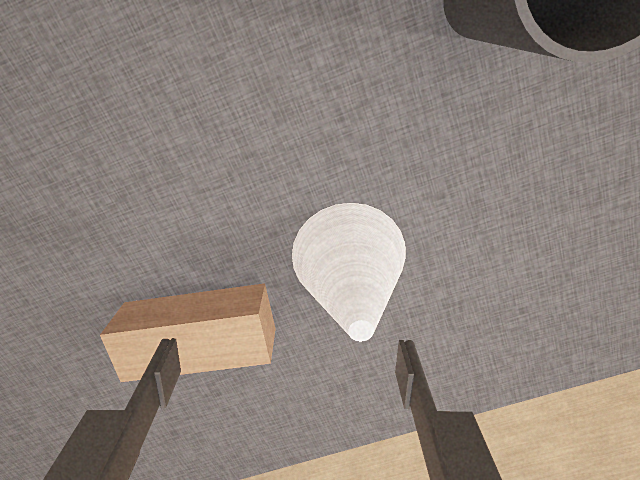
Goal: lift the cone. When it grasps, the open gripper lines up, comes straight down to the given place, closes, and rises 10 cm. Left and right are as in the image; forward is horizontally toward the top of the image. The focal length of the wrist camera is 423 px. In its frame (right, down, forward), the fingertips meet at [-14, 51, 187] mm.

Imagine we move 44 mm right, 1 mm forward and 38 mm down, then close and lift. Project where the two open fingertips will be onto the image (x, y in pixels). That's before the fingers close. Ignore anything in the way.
[285, 304] and [468, 306]

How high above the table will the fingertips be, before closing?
85 mm

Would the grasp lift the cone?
No
